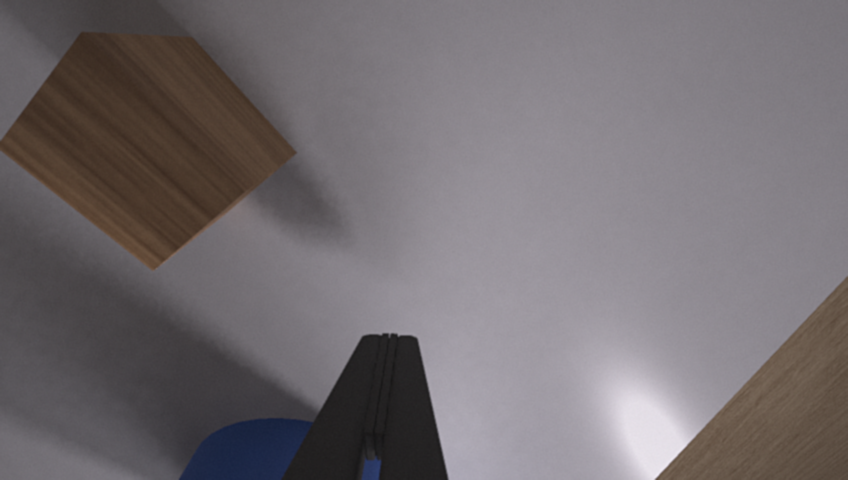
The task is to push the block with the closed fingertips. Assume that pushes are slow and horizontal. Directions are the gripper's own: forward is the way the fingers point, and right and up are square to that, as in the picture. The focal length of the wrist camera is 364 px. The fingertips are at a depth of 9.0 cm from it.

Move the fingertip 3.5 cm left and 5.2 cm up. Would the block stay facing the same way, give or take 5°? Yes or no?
No

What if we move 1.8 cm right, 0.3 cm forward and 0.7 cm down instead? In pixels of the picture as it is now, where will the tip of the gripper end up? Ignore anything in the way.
(459, 357)
